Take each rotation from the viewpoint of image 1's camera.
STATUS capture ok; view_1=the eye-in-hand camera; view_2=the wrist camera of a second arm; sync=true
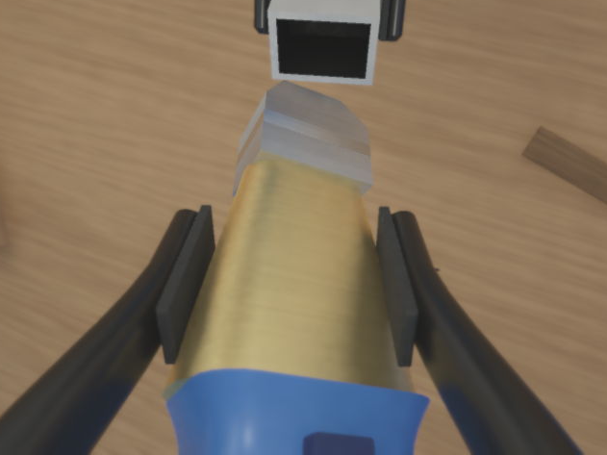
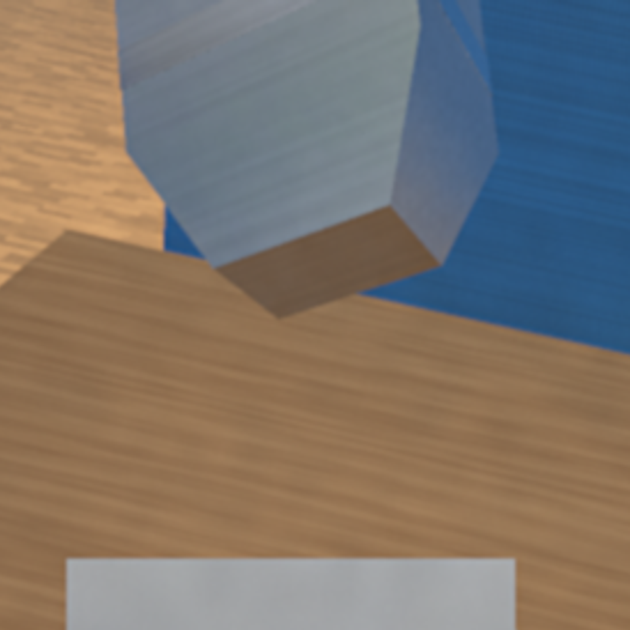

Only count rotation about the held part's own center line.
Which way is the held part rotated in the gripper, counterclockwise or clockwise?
Clockwise
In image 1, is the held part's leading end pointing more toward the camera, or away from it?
Away
